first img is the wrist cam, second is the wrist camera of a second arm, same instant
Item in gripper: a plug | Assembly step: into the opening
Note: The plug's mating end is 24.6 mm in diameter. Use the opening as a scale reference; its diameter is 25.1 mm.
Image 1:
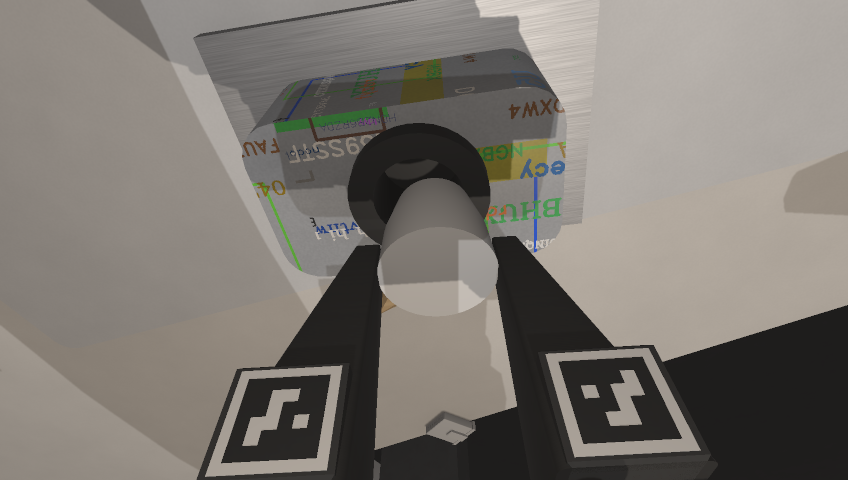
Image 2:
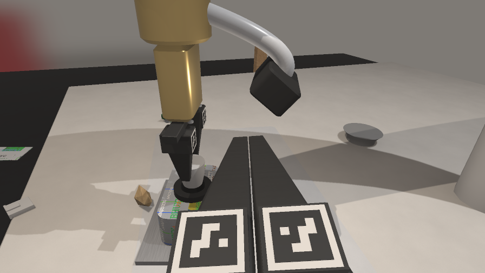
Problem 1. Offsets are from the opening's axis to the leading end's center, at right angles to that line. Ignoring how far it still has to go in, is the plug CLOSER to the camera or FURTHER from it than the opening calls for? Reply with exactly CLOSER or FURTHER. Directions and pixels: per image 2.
CLOSER
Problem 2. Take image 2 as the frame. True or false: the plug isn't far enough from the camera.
True
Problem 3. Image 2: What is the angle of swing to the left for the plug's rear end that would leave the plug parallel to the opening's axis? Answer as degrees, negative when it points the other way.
-1
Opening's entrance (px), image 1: (419, 200)
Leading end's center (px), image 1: (433, 210)
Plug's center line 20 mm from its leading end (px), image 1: (437, 261)
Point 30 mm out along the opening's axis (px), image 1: (416, 274)
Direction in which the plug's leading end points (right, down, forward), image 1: [-0.02, -0.63, 0.78]
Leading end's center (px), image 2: (192, 182)
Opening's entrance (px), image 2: (192, 185)
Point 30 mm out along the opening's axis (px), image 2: (191, 160)
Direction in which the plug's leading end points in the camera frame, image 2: [-0.02, 0.87, 0.49]
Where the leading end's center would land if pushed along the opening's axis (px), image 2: (193, 187)
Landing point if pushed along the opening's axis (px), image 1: (433, 195)
